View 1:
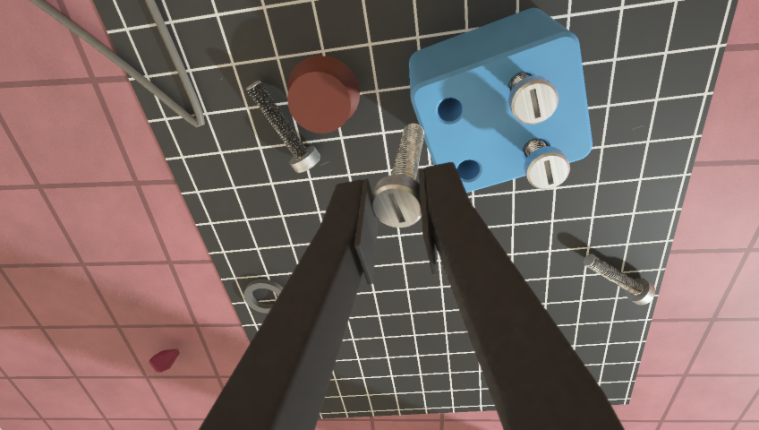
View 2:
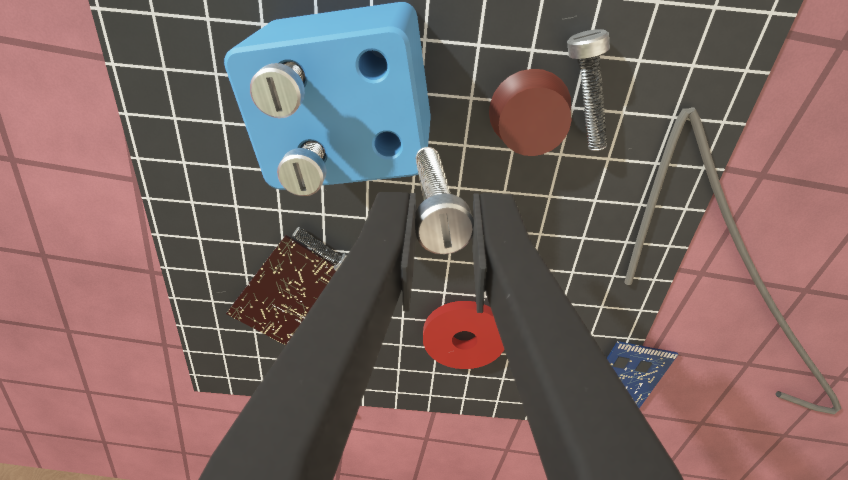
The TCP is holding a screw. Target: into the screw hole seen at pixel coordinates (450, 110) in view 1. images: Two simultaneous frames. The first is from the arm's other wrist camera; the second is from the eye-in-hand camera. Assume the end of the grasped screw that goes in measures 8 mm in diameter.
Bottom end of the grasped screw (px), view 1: (413, 132)
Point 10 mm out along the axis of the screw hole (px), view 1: (452, 120)
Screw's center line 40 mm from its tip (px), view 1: (399, 194)
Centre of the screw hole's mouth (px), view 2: (387, 145)
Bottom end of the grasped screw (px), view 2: (427, 157)
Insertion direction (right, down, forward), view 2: [0.04, -0.56, 0.83]
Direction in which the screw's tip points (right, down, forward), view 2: [-0.09, -0.54, 0.84]
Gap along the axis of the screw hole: 0.0115 m
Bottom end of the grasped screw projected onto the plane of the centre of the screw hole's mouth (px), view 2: (428, 143)
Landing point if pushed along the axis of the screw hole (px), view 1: (413, 120)
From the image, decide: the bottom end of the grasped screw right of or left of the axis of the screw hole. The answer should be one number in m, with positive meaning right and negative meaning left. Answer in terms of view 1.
-0.0144
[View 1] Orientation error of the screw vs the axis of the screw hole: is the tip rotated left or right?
Right
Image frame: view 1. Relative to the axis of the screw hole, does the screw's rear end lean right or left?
Left
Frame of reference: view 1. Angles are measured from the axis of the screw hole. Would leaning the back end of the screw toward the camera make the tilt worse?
No
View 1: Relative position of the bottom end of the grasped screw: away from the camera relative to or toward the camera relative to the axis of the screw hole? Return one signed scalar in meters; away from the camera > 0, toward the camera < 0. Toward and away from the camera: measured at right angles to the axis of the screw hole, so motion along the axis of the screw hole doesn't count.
0.0013
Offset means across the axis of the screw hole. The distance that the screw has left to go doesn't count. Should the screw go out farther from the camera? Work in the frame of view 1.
No
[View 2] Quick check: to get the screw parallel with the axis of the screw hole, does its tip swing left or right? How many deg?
Right, 7.4°
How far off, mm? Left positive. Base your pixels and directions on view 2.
-14.1 mm
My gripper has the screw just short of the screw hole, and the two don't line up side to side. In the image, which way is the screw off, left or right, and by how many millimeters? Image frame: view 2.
Right, 14.1 mm
